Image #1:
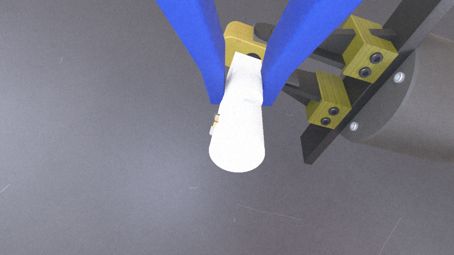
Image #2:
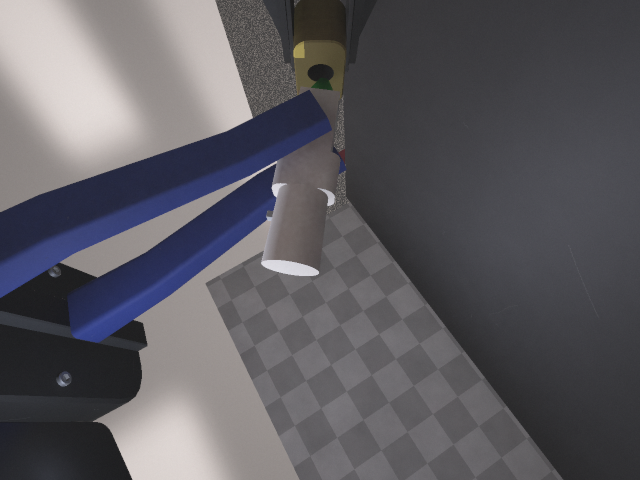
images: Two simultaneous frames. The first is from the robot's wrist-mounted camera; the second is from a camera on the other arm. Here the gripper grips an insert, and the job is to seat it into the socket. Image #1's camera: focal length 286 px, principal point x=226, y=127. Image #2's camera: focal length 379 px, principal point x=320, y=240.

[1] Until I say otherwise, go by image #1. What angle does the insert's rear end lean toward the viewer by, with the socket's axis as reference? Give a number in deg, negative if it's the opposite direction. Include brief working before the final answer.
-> If it were straight, the insert would be seen about 32° from end-on
It's seen about 24° from end-on
Its rear end leans 32 - 24 = 8° toward the viewer, so its leading end points away from the viewer
Answer: 8
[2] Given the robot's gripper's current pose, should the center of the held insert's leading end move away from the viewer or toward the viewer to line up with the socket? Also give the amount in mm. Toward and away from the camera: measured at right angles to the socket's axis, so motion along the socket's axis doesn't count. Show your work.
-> Image #1: leading end at x=244, y=60, socket at x=252, y=61
Image #2: leading end at x=323, y=81, socket at x=320, y=73
Let g be the gap along the axis, d the offset away from image #1's camera, and s the offset to the right in image #1
s ≈ -3.6 mm
In image #1 it looks 0.6 mm out along the axis: 0.53 g + 0.85 d + 0.02 s = 0.6
In image #2 it looks 2.5 mm out along the axis: 0.78 g - 0.09 d - 0.62 s = 2.5
Solving: g = 0.4 mm, d = 0.5 mm
Answer: Toward, 0.5 mm
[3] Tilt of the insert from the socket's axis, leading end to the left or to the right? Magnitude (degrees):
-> Left, 4°
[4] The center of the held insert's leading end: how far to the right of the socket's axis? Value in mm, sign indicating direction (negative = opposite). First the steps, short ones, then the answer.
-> Leading end at x=244, y=60, socket at x=252, y=61
Gap along the axis ≈ 0.4 mm
Pushed straight in, it lands at x=244, y=60
Its miss has a component of 7.6 px to the left
Scale that way ≈ 2.11 px/mm
Offset = 7.6 / 2.11 = 3.6 mm
Answer: -3.6
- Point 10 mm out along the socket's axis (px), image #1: x=249, y=72
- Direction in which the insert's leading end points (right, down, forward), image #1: [0.08, -0.61, 0.79]
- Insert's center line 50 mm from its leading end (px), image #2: x=298, y=220
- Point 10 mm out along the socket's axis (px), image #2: x=320, y=100
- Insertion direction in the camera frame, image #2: [0.00, -0.96, 0.26]
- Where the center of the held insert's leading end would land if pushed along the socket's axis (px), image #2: x=323, y=80
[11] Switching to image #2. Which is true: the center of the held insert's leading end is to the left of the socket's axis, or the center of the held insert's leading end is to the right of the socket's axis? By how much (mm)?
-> Right, 1.0 mm
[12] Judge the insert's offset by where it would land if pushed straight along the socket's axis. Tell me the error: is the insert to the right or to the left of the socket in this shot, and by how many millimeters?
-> To the right, 1.0 millimeters
